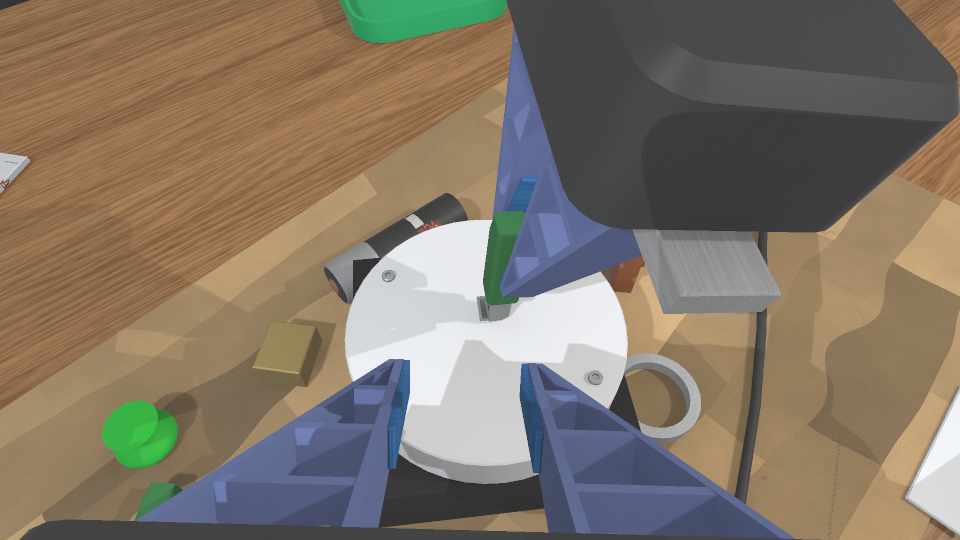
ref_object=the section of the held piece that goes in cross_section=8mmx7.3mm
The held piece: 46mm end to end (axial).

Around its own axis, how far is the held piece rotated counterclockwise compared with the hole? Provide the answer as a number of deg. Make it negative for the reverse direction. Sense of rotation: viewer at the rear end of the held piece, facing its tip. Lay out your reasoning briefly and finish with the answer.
Across its tip, its midline runs from (486, 312) to (507, 310)
Matched to the hole, that would run from (486, 311) to (507, 310)
So it's rolled about 2° counterclockwise
So: 2

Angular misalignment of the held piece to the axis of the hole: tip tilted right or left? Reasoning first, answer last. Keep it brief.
Tip at (496, 311)
30 mm back along its center line: (506, 257)
If it were straight, that would be at (499, 257)
The difference has a component of 6.3 px right
At about 3.31 px/mm, that's 6.3 / 3.31 = 1.9 mm
Its rear end leans asin(1.9 / 30) = 4° that way, so its tip points left
So: Left
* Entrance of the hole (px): (491, 307)
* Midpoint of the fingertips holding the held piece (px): (510, 266)
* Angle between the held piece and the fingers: 9°
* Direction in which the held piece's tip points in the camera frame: [-0.05, 0.59, 0.81]
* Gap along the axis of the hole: 1.5 mm
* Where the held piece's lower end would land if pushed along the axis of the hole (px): (496, 313)
